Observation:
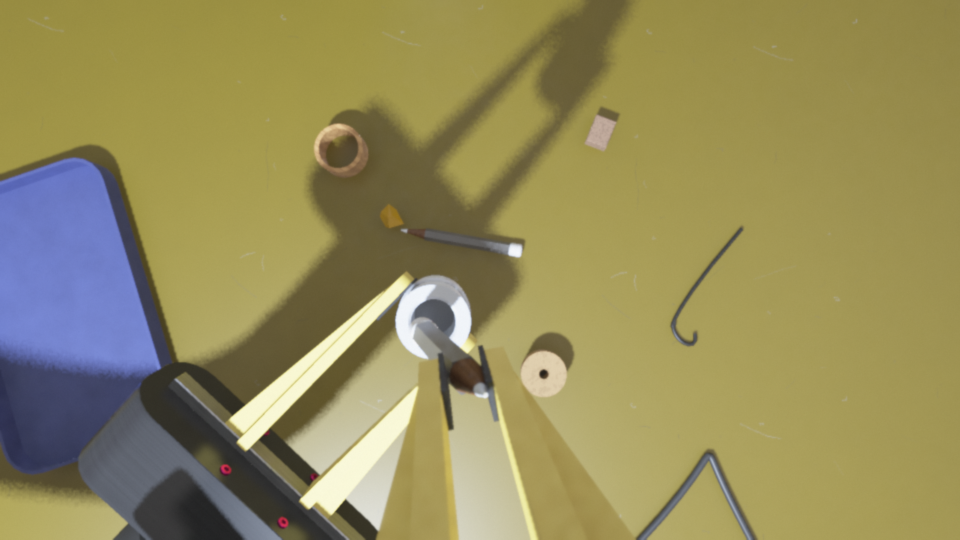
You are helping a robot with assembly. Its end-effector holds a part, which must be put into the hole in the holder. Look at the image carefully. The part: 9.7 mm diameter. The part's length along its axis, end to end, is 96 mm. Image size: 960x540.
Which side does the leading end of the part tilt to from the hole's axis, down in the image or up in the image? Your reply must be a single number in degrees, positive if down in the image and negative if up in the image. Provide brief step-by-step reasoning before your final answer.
Leading end at [421, 330]
50 mm back along its center line: [446, 355]
If it were straight, that would be at [415, 351]
The difference has a component of 5.0 px down in the image
At about 3.55 px/mm, that's 5.0 / 3.55 = 1.4 mm
Its tail end leans asin(1.4 / 50) = 2° that way, so its leading end points up in the image
So: -2
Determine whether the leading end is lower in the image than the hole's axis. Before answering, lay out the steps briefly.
Leading end at [421, 330], hole at [433, 321]
Gap along the axis ≈ 8.0 mm
Pushed straight in, it lands at [422, 327]
Its miss has a component of 5.9 px down in the image
Scale that way ≈ 2.68 px/mm
Offset = 5.9 / 2.68 = 2.2 mm
So: yes
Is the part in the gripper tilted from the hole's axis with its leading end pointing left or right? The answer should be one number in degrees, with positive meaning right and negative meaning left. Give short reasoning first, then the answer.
Leading end at [421, 330]
50 mm back along its center line: [446, 355]
If it were straight, that would be at [415, 351]
The difference has a component of 31.0 px right
At about 3.57 px/mm, that's 31.0 / 3.57 = 8.7 mm
Its tail end leans asin(8.7 / 50) = 10° that way, so its leading end points left
So: -10
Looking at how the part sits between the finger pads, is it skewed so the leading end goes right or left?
left
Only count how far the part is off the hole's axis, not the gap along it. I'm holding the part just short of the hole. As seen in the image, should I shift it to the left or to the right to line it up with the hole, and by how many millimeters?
To the right, 4.1 mm
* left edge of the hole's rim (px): [410, 322]
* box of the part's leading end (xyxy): [411, 319, 432, 341]
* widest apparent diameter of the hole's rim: 46 px
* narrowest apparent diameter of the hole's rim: 45 px
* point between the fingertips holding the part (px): [463, 366]
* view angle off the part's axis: 12 deg
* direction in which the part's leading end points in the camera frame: [-0.23, -0.05, 0.97]
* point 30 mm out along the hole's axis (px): [432, 331]
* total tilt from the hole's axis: 10 deg
